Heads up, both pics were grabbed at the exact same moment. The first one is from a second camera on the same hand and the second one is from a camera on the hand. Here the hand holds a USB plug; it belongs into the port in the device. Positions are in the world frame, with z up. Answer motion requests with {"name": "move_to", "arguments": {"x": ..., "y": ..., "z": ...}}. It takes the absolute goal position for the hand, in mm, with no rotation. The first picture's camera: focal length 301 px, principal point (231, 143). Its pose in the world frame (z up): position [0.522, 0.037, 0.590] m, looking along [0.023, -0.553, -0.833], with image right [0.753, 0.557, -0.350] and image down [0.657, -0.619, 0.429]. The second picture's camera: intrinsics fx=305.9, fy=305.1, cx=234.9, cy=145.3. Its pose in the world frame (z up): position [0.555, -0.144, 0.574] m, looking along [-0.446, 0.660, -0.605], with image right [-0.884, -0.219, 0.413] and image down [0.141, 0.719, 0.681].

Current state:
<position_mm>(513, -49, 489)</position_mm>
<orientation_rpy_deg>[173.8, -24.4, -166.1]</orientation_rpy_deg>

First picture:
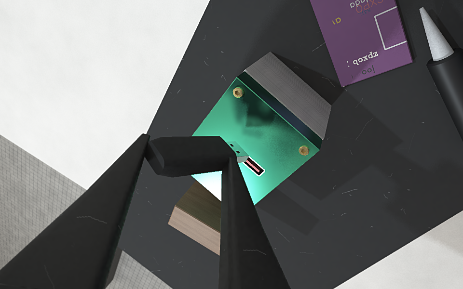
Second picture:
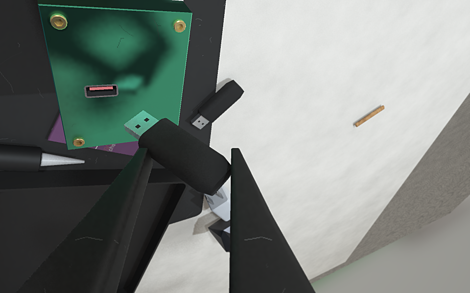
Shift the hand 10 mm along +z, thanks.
{"name": "move_to", "arguments": {"x": 513, "y": -49, "z": 499}}
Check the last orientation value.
[173.8, -24.4, -166.1]
